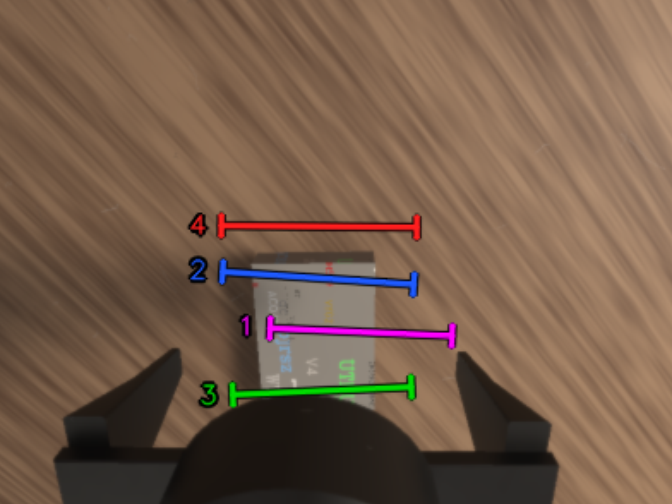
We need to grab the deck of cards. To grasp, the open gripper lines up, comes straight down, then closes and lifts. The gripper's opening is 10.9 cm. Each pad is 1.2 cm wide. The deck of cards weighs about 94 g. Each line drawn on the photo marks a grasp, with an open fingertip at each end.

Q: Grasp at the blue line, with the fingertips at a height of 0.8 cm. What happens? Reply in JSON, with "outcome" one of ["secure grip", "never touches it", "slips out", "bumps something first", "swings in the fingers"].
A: {"outcome": "secure grip"}
